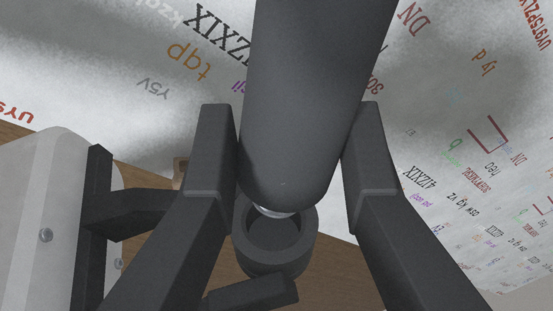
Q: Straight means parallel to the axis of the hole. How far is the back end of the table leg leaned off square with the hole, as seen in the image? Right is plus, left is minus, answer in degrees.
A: 6.9°
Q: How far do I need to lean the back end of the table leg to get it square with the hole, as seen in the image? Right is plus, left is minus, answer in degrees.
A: -6.9°
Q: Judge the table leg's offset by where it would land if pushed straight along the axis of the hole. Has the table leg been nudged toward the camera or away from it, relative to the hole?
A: Away from it
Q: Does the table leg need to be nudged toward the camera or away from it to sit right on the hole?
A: Toward it
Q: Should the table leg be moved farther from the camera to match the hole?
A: No
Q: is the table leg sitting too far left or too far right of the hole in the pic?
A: too far right
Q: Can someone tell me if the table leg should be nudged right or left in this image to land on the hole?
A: It should be nudged left.
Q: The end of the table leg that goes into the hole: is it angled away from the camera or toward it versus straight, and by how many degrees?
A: Toward the camera, 2.5°
